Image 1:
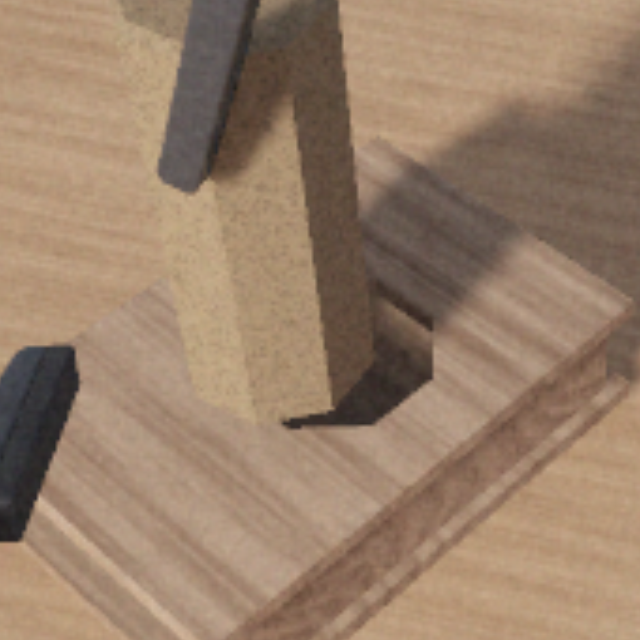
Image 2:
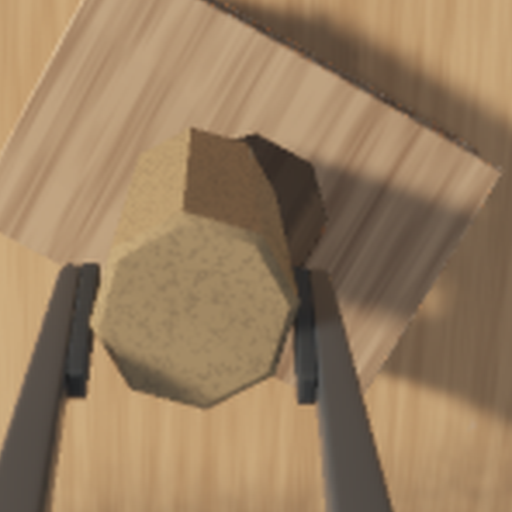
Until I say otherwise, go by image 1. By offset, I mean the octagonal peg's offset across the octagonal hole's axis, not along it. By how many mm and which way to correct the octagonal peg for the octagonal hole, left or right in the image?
7.4 mm right
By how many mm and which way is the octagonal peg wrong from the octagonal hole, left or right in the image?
7.4 mm left
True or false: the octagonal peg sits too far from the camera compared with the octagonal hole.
False
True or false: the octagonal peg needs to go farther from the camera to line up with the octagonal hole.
True
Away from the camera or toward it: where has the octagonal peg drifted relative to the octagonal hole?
Toward it
